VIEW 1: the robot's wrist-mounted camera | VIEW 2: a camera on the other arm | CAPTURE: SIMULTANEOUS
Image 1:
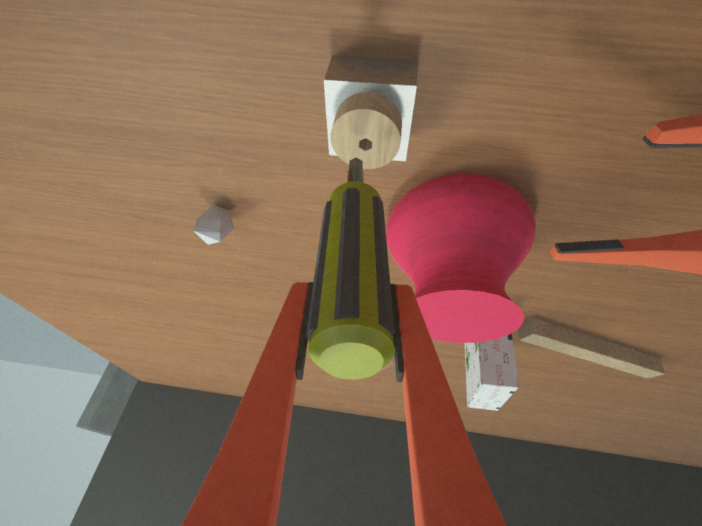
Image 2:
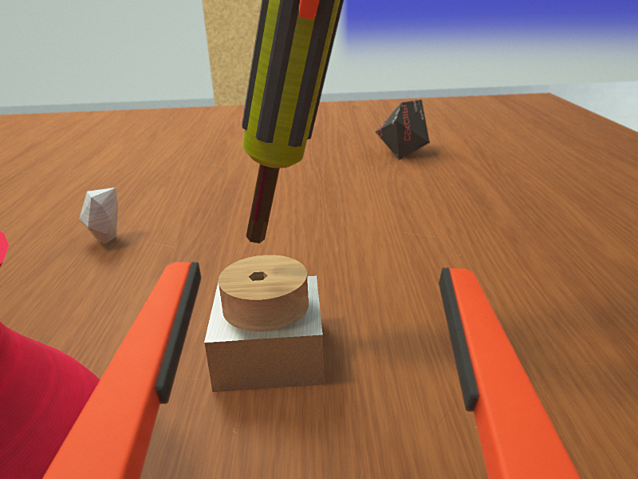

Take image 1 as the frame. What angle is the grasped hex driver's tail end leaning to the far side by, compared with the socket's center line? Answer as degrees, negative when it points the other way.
-15.7

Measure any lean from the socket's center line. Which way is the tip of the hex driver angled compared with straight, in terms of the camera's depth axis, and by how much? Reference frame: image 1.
Away from the camera, 15.7°

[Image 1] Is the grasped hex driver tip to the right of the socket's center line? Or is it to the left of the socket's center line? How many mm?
Left, 2.9 mm

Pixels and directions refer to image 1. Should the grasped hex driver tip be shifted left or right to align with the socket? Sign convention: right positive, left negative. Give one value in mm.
2.9

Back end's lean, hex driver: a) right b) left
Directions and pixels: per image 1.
a
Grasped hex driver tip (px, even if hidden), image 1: (355, 164)
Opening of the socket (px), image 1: (365, 144)
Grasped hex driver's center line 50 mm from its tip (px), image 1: (354, 222)
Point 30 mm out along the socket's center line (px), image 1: (358, 186)
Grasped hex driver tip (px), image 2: (255, 239)
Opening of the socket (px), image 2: (258, 276)
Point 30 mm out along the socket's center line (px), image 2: (251, 206)
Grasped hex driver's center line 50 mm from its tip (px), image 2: (279, 118)
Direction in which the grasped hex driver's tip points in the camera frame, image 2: [-0.23, 0.83, 0.51]
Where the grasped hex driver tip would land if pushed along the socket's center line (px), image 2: (258, 272)
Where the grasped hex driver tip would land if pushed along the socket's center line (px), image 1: (359, 144)

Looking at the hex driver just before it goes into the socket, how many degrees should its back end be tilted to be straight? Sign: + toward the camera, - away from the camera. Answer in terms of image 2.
-8.2°

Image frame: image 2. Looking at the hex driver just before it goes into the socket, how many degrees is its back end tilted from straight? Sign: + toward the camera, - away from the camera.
+8.2°
